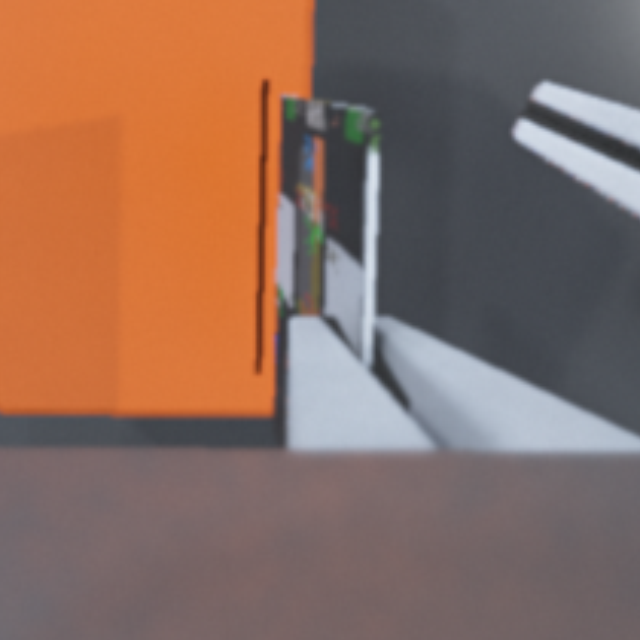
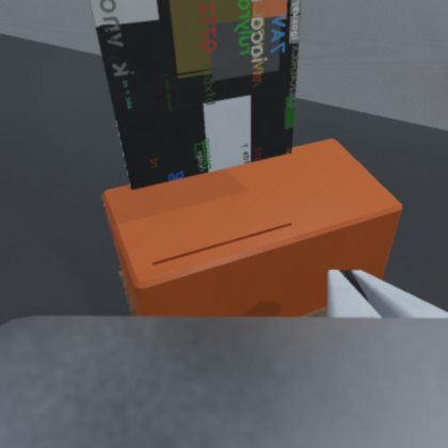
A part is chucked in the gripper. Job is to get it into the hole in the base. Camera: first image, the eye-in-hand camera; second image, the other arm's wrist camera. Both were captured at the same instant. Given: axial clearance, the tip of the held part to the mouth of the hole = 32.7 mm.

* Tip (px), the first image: (279, 266)
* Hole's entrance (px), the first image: (261, 229)
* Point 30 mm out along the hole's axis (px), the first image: (277, 251)
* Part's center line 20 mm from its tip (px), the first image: (292, 285)
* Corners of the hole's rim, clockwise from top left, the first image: (261, 83), (269, 83), (262, 370), (254, 370)
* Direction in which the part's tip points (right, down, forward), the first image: [-0.03, -0.15, 0.99]
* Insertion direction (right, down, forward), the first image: [-0.03, -0.15, 0.99]
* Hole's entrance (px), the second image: (225, 242)
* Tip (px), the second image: (215, 170)
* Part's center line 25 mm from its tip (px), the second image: (211, 96)
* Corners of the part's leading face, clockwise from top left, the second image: (135, 188), (286, 152), (288, 154), (136, 189)
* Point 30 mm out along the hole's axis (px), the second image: (222, 175)
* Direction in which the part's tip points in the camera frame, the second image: [-0.05, 0.71, 0.70]
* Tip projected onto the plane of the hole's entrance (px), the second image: (220, 244)
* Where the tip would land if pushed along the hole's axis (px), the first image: (261, 240)
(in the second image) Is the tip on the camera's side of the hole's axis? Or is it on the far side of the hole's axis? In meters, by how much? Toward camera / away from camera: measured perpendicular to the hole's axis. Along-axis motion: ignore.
0.001 m to the camera's side
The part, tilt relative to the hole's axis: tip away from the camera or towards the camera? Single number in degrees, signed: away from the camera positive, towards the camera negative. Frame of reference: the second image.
0
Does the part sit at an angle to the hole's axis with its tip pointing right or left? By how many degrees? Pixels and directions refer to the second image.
0 degrees
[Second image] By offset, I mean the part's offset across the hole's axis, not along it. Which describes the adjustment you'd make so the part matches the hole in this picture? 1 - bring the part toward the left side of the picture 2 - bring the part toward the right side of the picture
2
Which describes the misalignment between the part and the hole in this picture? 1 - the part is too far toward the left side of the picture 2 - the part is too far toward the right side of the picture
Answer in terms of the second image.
1
